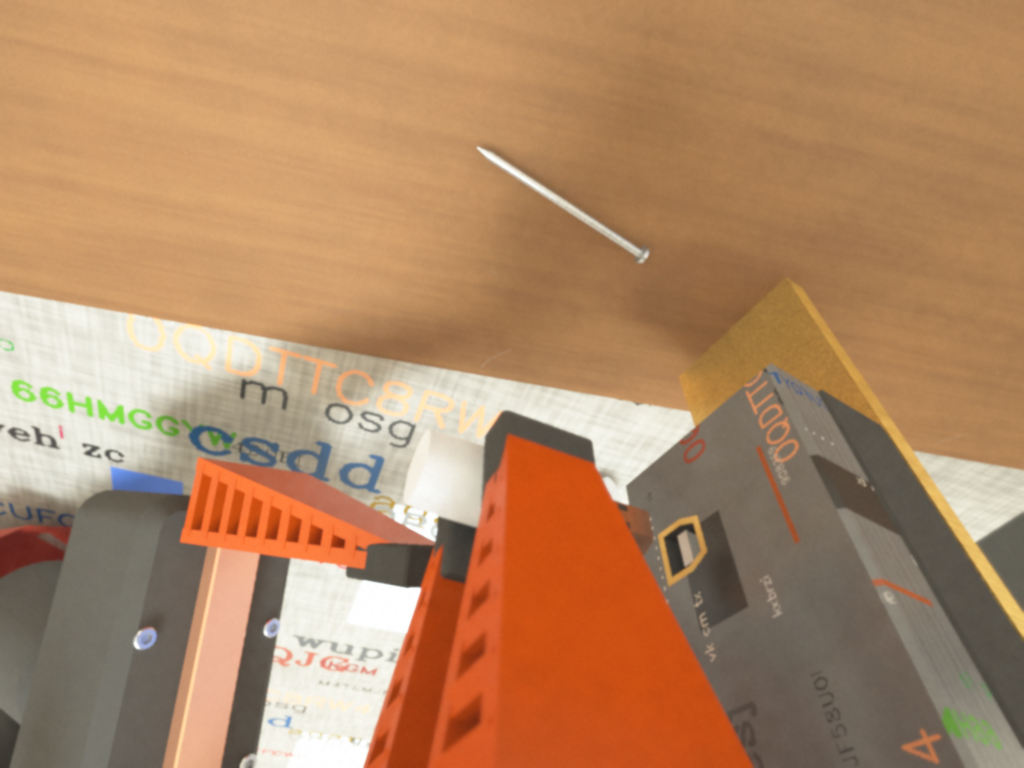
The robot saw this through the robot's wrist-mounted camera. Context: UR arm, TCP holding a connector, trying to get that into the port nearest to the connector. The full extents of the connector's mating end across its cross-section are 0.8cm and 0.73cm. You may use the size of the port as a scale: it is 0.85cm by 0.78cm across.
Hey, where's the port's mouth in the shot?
(682, 546)
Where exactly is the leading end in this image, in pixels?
(640, 536)
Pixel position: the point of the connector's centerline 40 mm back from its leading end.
(424, 468)
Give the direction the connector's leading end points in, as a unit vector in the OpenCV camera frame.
[0.90, 0.34, 0.28]
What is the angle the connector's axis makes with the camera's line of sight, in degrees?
58°
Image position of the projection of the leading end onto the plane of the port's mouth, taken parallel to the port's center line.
(683, 554)
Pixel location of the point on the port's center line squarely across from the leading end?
(639, 529)
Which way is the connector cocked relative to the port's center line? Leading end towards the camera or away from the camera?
towards
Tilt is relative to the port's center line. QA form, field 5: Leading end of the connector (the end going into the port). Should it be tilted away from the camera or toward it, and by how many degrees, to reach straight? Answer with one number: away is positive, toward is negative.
4°
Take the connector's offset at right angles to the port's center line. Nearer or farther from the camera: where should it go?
farther
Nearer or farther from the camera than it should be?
nearer
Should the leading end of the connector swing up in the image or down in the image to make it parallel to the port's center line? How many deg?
down, 4°
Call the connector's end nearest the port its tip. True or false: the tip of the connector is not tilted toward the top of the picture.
False
